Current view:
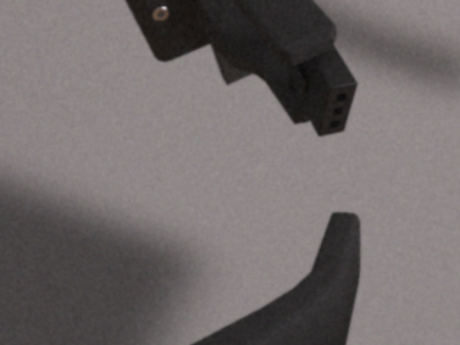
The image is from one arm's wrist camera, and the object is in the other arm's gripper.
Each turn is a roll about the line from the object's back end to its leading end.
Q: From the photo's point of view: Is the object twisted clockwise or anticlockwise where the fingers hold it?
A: Clockwise
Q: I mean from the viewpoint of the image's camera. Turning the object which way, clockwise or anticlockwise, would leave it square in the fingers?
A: Anticlockwise
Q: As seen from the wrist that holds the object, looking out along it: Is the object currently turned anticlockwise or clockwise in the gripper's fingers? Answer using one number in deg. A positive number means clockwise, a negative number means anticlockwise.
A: -16
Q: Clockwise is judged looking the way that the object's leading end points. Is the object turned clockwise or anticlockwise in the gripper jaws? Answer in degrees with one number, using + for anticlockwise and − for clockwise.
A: 16
